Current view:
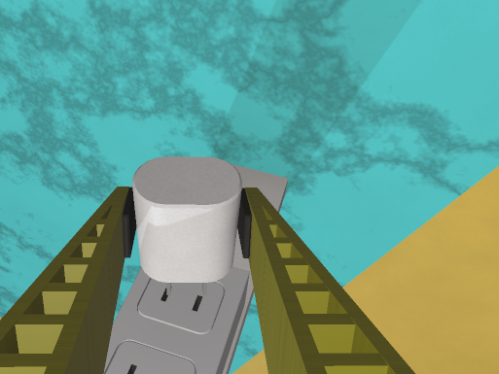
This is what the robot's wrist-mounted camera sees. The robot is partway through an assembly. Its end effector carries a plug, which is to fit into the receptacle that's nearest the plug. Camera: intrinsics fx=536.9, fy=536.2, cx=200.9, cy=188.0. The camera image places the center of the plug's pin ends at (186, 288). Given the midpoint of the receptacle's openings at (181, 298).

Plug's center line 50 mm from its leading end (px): (187, 196)
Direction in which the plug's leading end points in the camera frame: [-0.02, 0.68, 0.73]
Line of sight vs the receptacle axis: 31 deg

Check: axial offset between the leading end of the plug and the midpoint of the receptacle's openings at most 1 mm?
No
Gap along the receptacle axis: 12 mm
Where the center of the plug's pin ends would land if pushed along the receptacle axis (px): (186, 305)
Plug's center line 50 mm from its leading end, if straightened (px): (187, 196)
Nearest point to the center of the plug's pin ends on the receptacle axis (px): (181, 280)

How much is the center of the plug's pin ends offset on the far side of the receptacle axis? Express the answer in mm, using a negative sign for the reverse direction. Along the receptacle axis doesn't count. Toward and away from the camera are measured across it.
-3

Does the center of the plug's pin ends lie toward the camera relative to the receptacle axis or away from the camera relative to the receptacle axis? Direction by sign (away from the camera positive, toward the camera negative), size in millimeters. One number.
-3

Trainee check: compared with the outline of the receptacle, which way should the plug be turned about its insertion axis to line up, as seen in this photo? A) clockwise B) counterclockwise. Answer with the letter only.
A

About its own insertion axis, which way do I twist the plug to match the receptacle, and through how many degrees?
Clockwise, through 20 degrees.
